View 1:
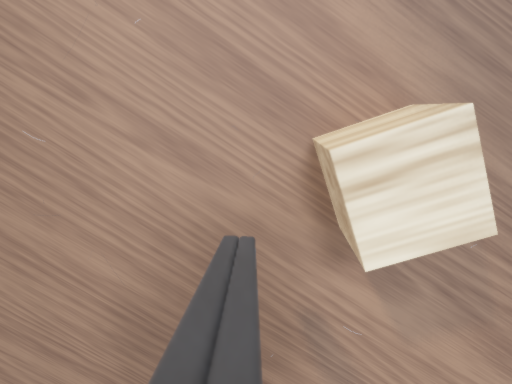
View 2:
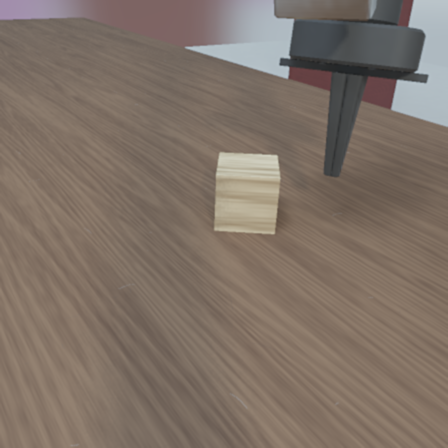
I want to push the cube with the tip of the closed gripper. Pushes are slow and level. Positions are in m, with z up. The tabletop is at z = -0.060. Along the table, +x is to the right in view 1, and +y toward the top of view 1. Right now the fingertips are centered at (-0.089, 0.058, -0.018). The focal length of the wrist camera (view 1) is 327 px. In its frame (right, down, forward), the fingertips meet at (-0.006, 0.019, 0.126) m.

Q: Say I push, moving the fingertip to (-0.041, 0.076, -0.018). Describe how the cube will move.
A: It slides along with almost no turn.

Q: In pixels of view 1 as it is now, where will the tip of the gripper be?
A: (369, 199)

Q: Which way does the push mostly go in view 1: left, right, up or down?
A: right

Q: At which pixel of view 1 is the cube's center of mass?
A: (390, 179)

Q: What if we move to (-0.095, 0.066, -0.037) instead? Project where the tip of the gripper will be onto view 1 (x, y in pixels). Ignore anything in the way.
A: (229, 207)

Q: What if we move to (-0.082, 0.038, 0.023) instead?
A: (252, 370)

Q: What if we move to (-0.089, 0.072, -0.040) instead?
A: (243, 193)

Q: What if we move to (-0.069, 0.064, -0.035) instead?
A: (291, 215)

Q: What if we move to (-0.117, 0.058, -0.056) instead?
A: (190, 211)
